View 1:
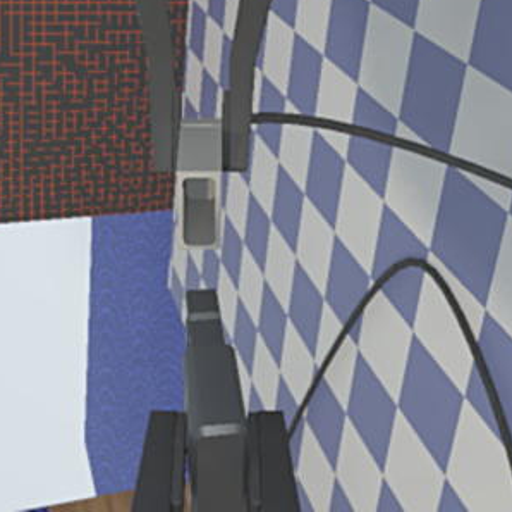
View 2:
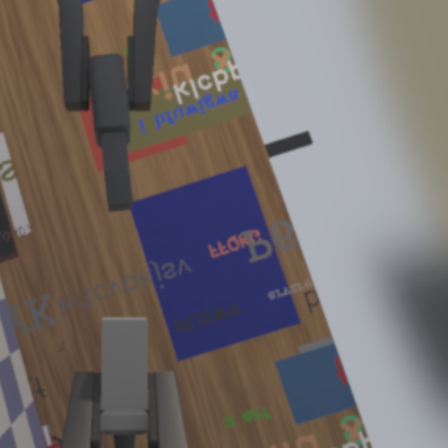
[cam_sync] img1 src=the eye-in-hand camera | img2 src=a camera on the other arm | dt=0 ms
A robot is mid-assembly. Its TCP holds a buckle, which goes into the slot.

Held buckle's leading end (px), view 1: x=201, y=322
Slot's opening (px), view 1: x=199, y=212
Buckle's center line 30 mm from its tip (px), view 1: x=215, y=440
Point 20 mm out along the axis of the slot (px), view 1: x=196, y=272
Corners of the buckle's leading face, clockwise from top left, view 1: x=184, y=290, x=216, y=288, x=216, y=352, x=185, y=354
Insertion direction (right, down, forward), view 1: [-0.02, -0.50, 0.87]
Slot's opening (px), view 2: x=124, y=318
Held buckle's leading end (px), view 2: x=120, y=207
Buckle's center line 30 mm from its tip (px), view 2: x=108, y=96
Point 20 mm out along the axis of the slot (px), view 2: x=124, y=234
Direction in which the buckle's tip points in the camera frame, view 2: [0.11, 0.97, -0.22]
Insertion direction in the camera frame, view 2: [0.00, 0.96, -0.29]
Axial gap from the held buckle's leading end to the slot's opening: 28.1 mm
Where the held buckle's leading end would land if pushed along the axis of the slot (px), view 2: x=120, y=319
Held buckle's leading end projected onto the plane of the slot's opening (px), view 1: x=203, y=233
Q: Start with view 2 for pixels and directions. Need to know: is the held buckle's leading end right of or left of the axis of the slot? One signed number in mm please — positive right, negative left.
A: -1.1
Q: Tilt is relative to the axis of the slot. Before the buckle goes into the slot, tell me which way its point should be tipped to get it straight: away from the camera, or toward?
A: Toward
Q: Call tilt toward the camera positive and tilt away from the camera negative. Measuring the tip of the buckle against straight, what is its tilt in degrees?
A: -4.4°
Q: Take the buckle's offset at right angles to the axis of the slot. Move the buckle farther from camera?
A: No
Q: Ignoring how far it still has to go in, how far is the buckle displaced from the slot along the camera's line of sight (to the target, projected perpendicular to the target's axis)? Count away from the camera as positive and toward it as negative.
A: +5.9 mm
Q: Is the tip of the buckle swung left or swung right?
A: It's swung right.
